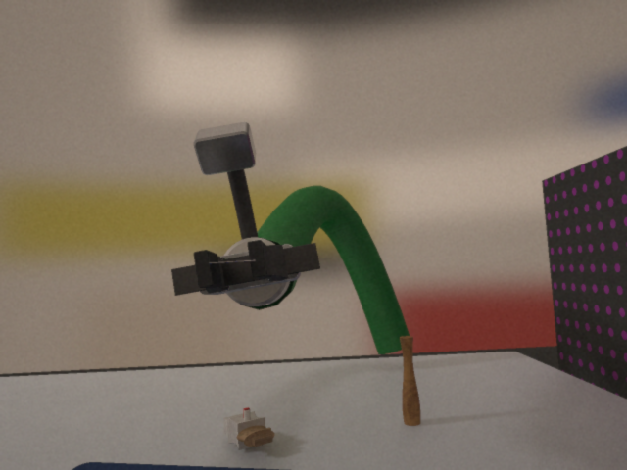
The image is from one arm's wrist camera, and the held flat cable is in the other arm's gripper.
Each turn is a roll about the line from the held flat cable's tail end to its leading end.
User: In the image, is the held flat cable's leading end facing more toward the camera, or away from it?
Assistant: toward
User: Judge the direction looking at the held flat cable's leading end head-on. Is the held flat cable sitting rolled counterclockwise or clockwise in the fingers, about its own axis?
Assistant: clockwise
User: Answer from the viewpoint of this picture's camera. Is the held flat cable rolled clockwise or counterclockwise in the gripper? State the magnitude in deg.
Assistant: clockwise, 7 degrees
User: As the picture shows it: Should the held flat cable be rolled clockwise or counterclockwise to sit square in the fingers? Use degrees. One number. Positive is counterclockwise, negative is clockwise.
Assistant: 7
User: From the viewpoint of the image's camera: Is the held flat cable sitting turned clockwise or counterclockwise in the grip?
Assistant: clockwise
